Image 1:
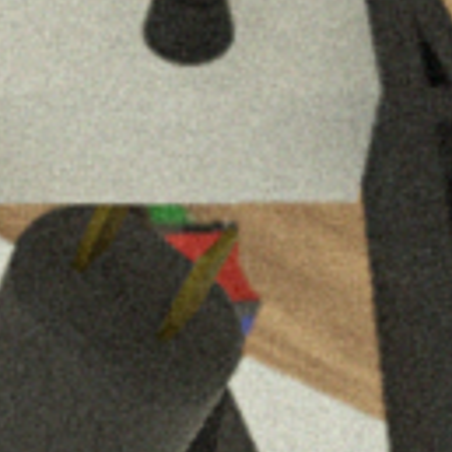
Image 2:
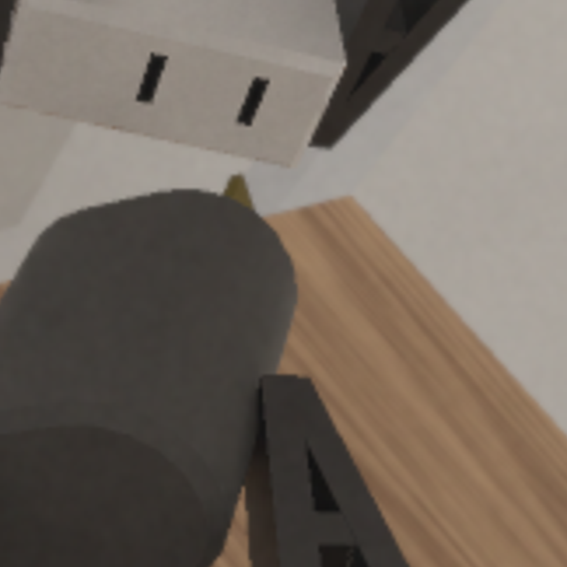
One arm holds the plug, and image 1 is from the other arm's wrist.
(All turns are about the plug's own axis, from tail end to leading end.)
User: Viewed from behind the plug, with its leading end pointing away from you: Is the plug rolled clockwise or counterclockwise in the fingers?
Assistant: counterclockwise
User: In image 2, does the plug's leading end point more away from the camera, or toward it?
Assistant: away
